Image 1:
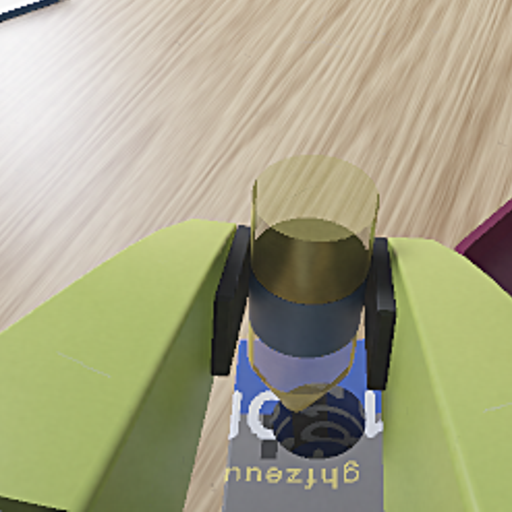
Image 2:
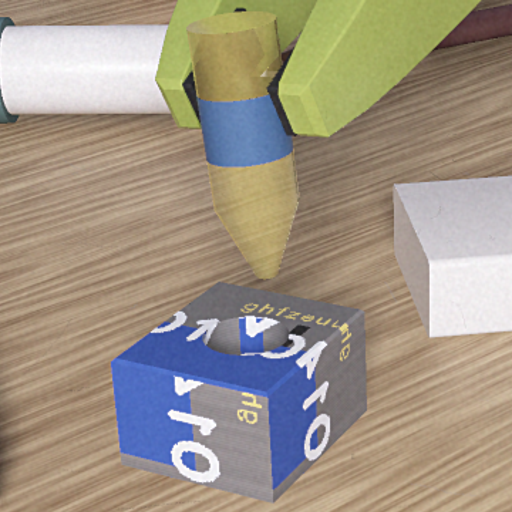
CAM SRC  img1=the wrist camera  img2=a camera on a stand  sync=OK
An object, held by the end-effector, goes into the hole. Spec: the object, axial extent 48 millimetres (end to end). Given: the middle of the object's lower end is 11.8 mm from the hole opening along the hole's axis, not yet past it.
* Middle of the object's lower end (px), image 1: (296, 401)
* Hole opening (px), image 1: (318, 419)
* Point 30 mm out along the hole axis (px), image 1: (312, 318)
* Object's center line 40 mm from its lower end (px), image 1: (311, 240)
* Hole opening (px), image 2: (245, 335)
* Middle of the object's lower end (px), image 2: (267, 275)
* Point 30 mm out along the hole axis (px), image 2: (237, 189)
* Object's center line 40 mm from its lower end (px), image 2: (237, 68)
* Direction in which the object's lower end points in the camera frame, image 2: [0.11, 0.89, 0.44]
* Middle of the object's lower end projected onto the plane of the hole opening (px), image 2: (269, 330)
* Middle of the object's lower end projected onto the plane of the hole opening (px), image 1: (299, 436)

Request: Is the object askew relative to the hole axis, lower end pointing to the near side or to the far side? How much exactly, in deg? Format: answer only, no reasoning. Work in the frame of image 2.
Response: Near side, 3°

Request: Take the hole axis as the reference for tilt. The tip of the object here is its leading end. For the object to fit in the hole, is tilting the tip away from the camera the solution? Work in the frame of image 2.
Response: Yes

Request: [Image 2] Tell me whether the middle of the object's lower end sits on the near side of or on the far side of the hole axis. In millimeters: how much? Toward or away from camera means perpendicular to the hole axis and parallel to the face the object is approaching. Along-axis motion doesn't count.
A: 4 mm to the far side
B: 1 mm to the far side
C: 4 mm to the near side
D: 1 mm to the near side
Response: B
